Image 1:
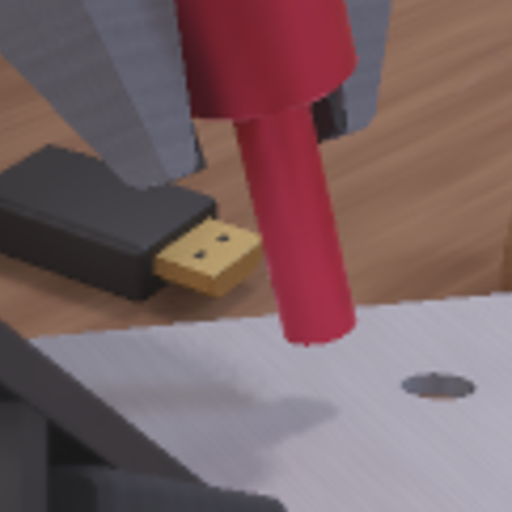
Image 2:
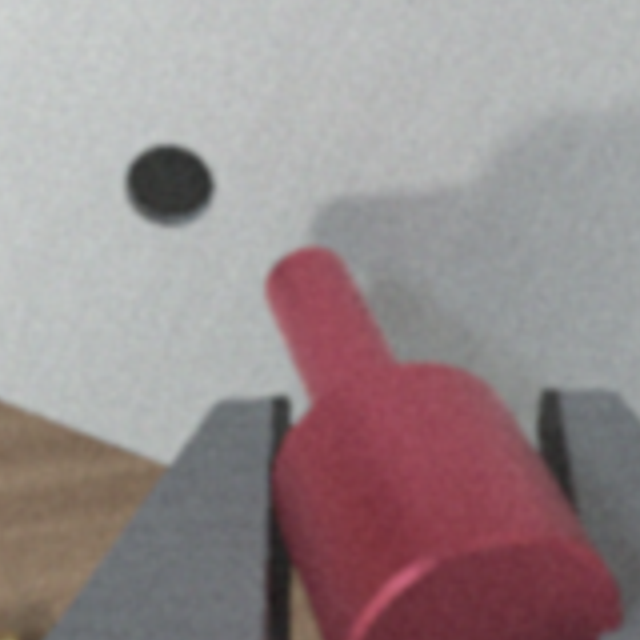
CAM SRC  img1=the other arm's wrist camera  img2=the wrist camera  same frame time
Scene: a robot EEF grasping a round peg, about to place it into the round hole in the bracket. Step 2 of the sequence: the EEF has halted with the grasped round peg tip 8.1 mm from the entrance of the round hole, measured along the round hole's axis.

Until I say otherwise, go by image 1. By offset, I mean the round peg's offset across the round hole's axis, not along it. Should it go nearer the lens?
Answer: No

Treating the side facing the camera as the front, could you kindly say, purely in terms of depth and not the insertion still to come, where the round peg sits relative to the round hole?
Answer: In front of it

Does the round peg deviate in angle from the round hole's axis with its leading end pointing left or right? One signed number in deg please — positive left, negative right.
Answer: -13

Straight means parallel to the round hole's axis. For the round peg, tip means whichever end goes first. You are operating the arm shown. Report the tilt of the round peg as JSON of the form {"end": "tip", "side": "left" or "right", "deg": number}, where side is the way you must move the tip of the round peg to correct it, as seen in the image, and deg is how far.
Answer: {"end": "tip", "side": "left", "deg": 13}

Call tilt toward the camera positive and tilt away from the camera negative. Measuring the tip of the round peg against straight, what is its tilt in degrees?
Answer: -8°

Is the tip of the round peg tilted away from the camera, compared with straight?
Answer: Yes
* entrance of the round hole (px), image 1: [438, 386]
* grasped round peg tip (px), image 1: [320, 327]
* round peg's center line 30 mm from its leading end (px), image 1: [260, 66]
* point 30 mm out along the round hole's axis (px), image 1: [451, 120]
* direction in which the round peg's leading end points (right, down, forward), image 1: [0.18, 0.81, 0.55]
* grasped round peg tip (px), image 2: [307, 286]
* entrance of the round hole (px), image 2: [169, 186]
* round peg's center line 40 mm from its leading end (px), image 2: [442, 564]
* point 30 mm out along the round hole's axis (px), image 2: [134, 336]
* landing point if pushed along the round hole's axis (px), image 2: [308, 248]
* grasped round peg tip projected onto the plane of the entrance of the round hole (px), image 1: [318, 398]

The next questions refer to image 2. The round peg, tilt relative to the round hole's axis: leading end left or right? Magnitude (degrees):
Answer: left, 15°

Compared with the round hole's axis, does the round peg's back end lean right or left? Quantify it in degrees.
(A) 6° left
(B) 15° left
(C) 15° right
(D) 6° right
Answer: C

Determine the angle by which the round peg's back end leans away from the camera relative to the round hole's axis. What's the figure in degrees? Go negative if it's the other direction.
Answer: 2

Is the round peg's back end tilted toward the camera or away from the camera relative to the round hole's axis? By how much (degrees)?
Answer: away, 2°
